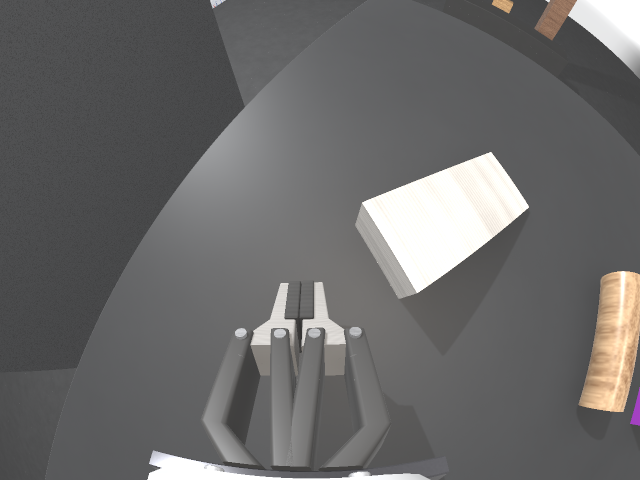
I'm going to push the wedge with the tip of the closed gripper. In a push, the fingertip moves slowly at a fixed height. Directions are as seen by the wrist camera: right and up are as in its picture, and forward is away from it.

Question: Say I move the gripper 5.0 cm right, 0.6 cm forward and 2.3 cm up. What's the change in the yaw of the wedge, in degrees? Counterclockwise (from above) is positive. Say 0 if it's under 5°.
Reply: 0

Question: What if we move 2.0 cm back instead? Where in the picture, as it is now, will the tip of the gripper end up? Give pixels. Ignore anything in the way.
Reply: [300, 309]

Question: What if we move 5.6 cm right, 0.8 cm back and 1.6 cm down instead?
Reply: [417, 331]
